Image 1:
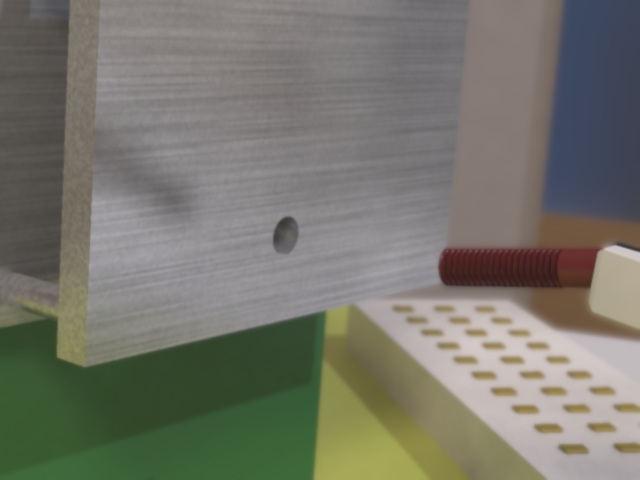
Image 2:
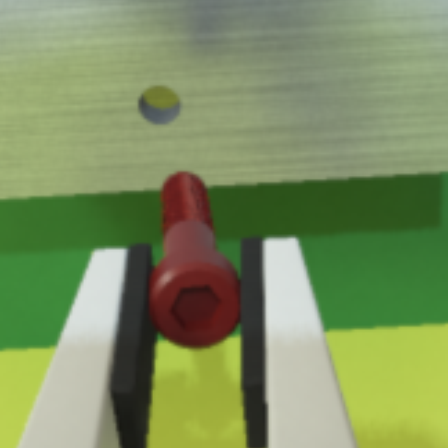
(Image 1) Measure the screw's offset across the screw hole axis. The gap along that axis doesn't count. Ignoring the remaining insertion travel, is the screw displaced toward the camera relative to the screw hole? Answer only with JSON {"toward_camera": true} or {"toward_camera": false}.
{"toward_camera": false}

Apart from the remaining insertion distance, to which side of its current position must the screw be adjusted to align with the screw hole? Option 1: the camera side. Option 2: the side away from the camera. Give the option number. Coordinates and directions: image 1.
1

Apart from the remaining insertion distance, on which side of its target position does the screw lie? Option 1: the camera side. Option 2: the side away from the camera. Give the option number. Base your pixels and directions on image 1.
2

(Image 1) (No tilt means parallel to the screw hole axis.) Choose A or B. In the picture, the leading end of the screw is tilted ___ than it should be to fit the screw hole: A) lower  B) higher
A

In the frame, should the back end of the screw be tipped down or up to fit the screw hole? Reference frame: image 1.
down

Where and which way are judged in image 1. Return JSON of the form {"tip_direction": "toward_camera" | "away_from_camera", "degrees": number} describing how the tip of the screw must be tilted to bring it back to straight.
{"tip_direction": "away_from_camera", "degrees": 3.2}

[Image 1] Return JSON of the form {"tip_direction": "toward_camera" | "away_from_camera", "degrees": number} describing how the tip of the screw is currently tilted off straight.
{"tip_direction": "toward_camera", "degrees": 3.2}

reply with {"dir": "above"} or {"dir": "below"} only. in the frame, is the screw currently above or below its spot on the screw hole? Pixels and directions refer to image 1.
{"dir": "above"}

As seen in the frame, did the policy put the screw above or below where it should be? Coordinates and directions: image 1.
Above
